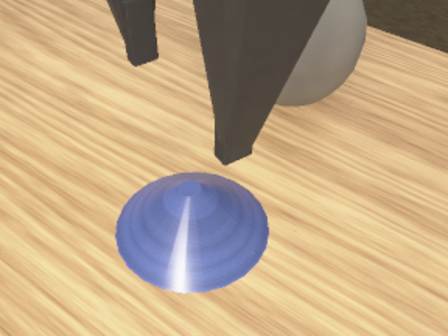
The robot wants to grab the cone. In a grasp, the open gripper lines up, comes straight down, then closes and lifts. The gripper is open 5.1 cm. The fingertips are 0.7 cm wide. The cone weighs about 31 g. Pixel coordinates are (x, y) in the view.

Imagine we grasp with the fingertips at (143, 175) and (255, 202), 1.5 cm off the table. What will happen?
It slips out of the fingers as they lift.
